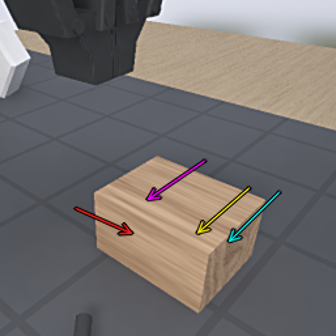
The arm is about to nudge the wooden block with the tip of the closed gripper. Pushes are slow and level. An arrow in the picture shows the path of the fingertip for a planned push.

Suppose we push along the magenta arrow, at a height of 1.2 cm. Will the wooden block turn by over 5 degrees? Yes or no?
Yes
